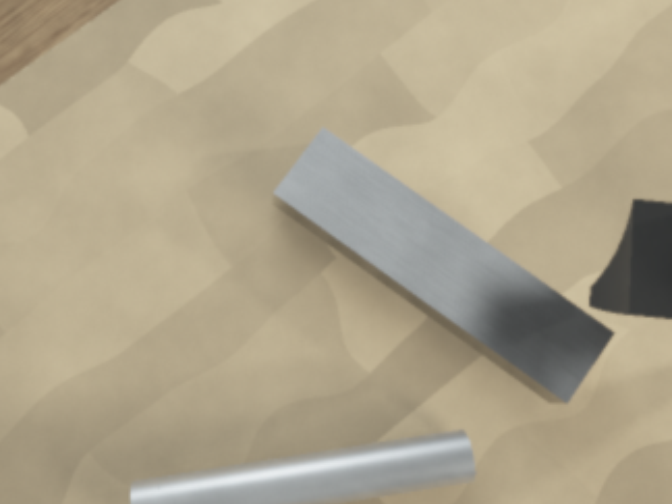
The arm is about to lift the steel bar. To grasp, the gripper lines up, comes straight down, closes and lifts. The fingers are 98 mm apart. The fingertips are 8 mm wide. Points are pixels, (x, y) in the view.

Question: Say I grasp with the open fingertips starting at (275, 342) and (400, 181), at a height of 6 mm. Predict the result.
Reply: It swings in the fingers, since they grip too far from its center of mass.
